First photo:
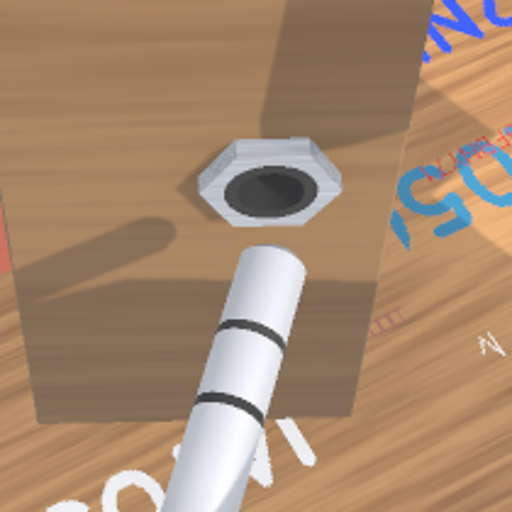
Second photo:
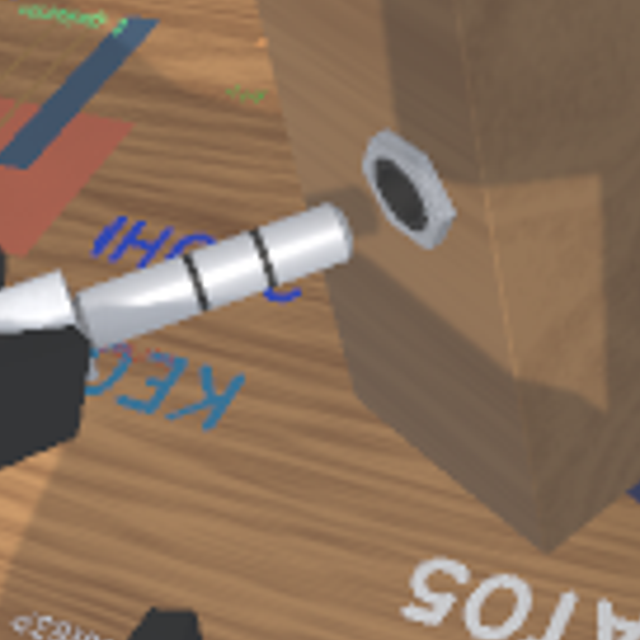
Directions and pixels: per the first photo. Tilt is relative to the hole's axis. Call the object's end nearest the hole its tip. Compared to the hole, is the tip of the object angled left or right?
Right.
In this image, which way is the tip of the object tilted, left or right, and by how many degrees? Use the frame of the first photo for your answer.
Right, 18 degrees
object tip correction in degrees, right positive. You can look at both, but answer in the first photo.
-18
